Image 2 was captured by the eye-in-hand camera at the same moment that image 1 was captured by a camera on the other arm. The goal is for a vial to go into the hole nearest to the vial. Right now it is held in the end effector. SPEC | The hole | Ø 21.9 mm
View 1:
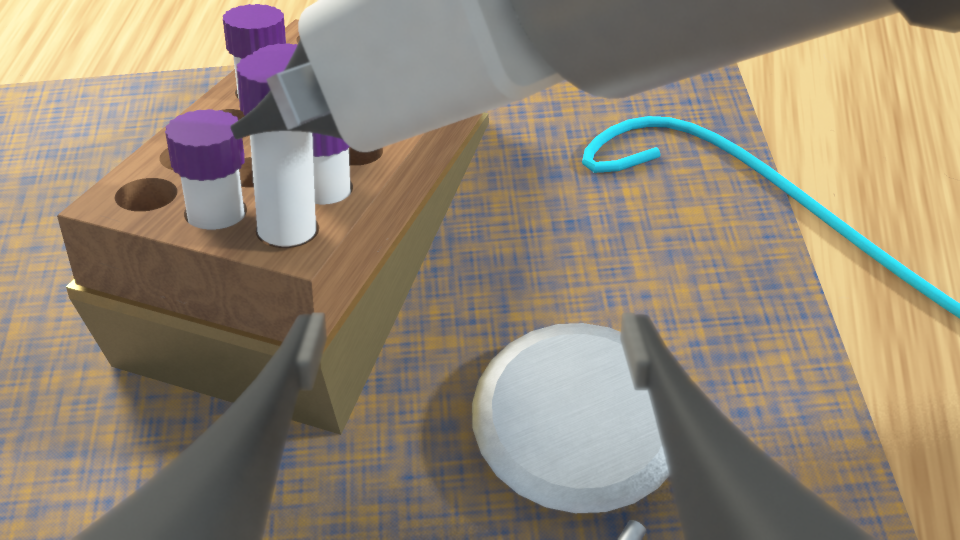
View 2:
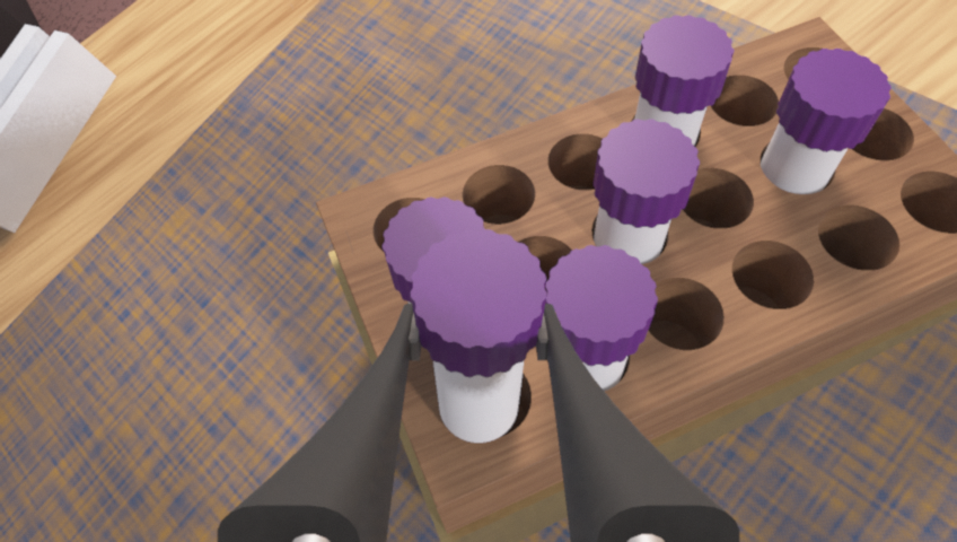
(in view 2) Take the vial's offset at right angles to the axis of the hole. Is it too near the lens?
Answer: Yes

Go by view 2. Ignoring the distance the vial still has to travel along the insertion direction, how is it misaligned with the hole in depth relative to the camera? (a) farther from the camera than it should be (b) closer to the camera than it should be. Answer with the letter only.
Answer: b

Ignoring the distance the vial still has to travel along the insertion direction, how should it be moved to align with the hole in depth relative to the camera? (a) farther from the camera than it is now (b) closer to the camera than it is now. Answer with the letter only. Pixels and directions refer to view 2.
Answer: a

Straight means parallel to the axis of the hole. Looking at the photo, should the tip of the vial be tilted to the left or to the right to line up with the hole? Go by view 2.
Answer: To the right.

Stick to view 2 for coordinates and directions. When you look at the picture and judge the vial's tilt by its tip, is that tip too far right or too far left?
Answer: The tip is too far left.

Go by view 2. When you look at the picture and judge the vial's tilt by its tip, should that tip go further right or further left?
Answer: The tip should go further right.

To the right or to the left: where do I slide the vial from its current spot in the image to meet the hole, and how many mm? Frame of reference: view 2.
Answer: To the right, 2.9 mm

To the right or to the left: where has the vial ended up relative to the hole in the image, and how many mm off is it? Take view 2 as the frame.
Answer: To the left, 2.9 mm

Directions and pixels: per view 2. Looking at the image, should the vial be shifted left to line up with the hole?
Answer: No
